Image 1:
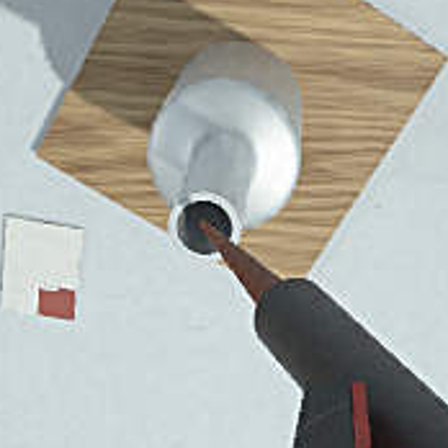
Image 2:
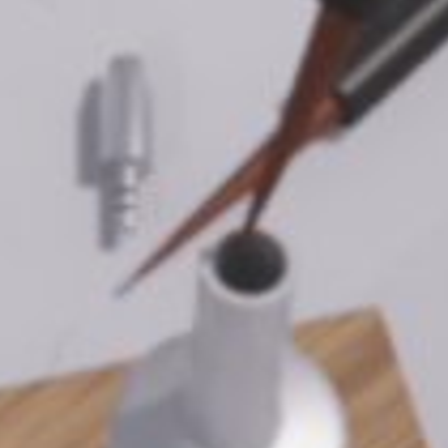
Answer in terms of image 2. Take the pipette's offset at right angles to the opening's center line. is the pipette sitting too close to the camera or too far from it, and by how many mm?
too far from the camera, 1.2 mm
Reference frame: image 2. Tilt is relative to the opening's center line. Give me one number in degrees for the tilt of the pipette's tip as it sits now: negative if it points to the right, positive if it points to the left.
+12.1°
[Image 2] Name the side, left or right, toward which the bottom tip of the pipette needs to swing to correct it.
right
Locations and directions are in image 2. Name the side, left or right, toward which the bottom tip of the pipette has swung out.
left
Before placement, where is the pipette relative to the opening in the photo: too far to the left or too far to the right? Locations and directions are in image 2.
It's too far to the left.
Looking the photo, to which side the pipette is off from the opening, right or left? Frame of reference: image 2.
Left
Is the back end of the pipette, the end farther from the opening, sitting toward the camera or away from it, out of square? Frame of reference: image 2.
Away from it
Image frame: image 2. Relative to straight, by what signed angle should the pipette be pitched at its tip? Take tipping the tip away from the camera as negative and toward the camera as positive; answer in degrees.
-17.0°
